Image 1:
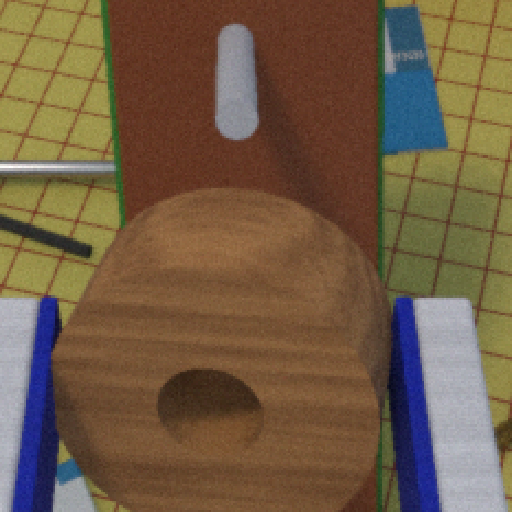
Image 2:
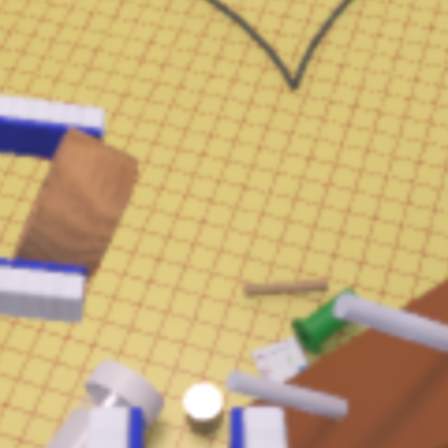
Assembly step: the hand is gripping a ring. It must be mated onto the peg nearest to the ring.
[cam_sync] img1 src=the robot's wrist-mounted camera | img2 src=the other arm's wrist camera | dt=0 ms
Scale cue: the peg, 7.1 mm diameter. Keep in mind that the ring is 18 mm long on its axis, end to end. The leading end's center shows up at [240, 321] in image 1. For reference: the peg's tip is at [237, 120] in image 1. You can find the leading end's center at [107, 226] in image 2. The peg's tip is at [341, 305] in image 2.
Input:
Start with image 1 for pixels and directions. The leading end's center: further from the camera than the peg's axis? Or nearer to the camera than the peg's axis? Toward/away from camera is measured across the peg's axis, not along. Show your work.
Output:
Image 1: leading end at [240, 321], peg at [237, 120]
Image 2: leading end at [107, 226], peg at [341, 305]
Let g be the gap along the axis, d the offset away from image 1's camera, and s the offset to the right in image 1
s ≈ 0.0 mm
In image 1 it looks 23.6 mm out along the axis: 0.35 g + 0.94 d = 23.6
In image 2 it looks 59.5 mm out along the axis: 0.84 g + 0.45 d - 0.31 s = 59.5
Solving: g = 71.7 mm, d = -1.6 mm
Answer: Nearer

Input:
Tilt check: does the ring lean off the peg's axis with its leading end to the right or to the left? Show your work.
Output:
Leading end at [240, 321]
10 mm back along its center line: [224, 371]
If it were straight, that would be at [241, 366]
The difference has a component of 17.8 px to the left
At about 9.12 px/mm, that's 17.8 / 9.12 = 2.0 mm
Its rear end leans asin(2.0 / 10) = 12° that way, so its leading end points to the right
Answer: Right

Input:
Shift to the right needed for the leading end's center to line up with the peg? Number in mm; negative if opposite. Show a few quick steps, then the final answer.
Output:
Leading end at [240, 321], peg at [237, 120]
Gap along the axis ≈ 71.9 mm
Pushed straight on, it lands at [236, 109]
Its miss has a component of 0.2 px to the left
Scale that way ≈ 5.96 px/mm
Offset = 0.2 / 5.96 = 0.0 mm
Answer: 0.0

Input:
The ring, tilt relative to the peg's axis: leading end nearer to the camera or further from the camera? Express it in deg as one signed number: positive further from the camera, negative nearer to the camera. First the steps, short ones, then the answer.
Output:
Leading end at [240, 321]
10 mm back along its center line: [224, 371]
If it were straight, that would be at [241, 366]
The difference has a component of 5.3 px further from the camera
At about 7.8 px/mm, that's 5.3 / 7.8 = 0.7 mm
Its rear end leans asin(0.7 / 10) = 4° that way, so its leading end points nearer to the camera
Answer: -4
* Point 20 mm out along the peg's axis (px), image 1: [237, 165]
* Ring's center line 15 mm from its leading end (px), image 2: [50, 199]
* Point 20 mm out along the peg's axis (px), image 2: [281, 286]
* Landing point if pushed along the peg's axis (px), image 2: [345, 302]

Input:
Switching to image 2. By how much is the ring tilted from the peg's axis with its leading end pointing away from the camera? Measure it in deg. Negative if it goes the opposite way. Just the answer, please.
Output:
-10

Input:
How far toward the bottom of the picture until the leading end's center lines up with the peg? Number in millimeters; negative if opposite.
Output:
1.1

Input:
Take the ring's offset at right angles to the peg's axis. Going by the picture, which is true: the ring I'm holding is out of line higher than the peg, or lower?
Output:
higher

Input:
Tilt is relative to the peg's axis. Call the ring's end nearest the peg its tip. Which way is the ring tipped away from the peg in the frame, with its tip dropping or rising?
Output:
dropping

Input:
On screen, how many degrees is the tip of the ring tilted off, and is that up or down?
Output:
7°, down
